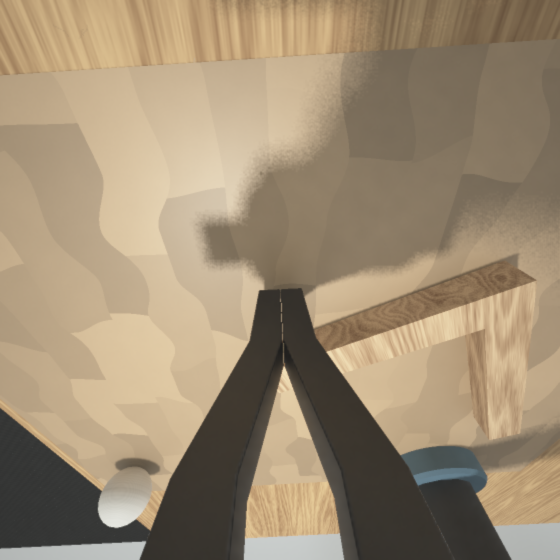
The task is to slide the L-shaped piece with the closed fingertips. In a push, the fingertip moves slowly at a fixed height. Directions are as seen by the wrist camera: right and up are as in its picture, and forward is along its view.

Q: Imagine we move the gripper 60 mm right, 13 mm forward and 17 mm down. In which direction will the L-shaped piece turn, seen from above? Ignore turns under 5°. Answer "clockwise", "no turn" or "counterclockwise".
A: no turn
